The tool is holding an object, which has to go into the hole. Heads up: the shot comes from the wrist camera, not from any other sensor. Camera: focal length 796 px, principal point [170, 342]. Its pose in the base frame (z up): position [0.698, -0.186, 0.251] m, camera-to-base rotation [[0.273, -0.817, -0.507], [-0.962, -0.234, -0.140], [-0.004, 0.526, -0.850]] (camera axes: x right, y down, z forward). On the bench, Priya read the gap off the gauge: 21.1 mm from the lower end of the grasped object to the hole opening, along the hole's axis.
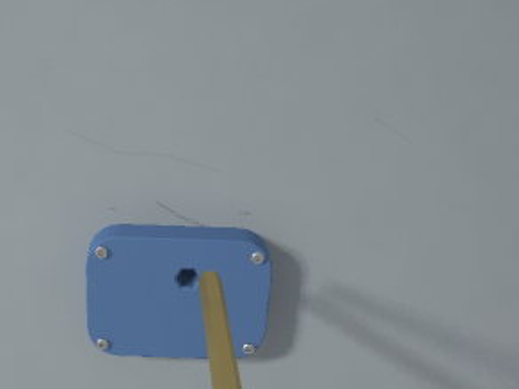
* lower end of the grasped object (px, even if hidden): [209, 279]
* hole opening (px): [187, 279]
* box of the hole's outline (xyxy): [176, 270, 198, 288]
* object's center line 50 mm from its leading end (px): [224, 368]
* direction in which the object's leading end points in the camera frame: [-0.03, -0.52, 0.85]
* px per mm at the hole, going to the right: 3.0
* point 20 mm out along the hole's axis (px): [188, 308]
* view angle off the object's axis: 27°
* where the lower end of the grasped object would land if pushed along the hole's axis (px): [207, 249]
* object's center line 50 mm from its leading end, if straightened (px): [217, 369]
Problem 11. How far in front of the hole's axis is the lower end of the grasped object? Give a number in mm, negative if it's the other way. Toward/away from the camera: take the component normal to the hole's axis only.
10.4
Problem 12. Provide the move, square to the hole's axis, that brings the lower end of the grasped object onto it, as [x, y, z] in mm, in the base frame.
[-12.2, 3.1, 0.0]
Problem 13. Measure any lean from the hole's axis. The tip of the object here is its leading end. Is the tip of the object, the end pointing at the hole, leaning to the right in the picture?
No
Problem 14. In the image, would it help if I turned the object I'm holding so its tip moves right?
Yes
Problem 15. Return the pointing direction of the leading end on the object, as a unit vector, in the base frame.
[-0.01, 0.03, -1.00]
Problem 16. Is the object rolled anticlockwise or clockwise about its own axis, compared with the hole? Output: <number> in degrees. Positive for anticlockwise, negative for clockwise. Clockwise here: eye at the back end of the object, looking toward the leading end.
3
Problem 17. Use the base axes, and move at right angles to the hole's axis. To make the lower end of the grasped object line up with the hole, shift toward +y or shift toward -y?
+y
